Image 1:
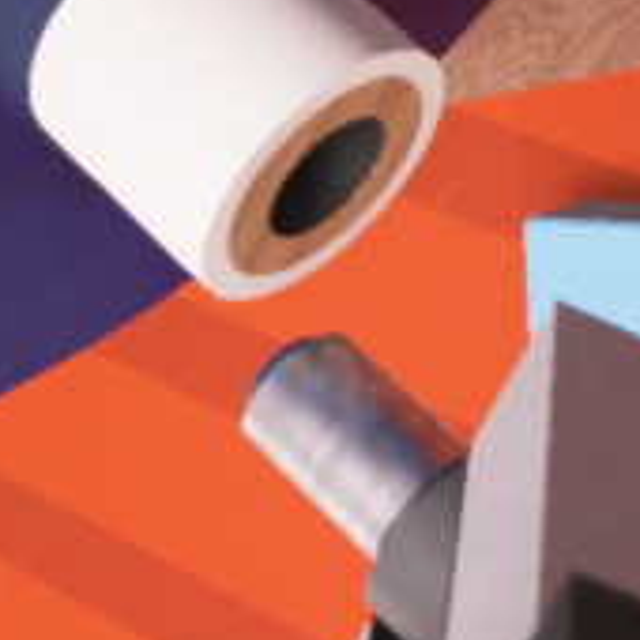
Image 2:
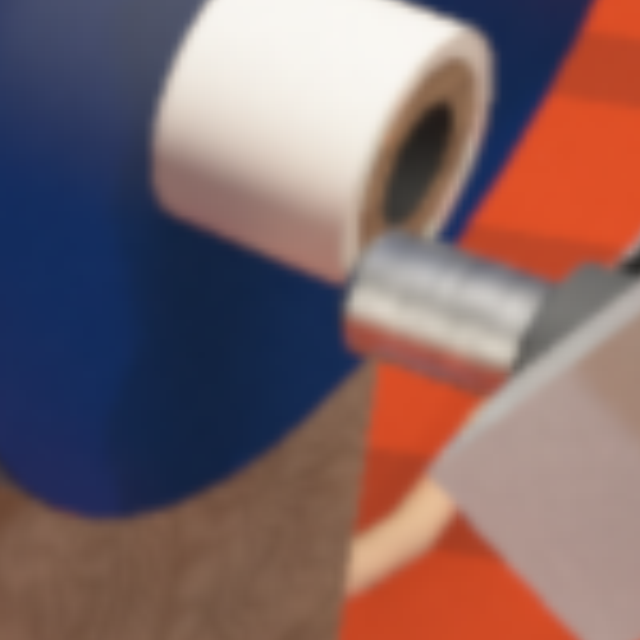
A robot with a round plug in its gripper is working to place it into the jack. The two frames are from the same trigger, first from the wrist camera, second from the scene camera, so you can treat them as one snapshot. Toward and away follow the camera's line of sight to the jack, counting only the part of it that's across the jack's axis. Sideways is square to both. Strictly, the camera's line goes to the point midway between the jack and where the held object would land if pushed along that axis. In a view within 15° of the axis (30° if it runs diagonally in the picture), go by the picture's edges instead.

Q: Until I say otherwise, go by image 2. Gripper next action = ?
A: Swing the round plug's back end 3.3 deg down in the image, pivoting on its tip. Move the round plug 8.5 mm up in the image and 9.4 mm away from the camera. Then push it straight in.
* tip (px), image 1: (284, 372)
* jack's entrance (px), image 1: (328, 177)
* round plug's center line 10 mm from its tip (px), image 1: (396, 480)
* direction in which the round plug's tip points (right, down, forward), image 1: [-0.73, -0.58, 0.35]
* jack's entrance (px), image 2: (417, 163)
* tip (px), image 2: (360, 284)
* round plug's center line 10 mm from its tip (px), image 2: (500, 333)
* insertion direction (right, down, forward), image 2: [-0.77, -0.44, 0.46]
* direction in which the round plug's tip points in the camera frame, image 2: [-0.80, -0.39, 0.46]
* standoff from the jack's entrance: 3.5 mm
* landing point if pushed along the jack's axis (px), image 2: (314, 264)
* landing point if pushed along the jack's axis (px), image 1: (246, 335)
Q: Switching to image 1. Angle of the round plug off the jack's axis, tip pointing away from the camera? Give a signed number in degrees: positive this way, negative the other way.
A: 3.3
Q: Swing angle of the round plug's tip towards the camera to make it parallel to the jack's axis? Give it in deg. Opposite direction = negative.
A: 3.3
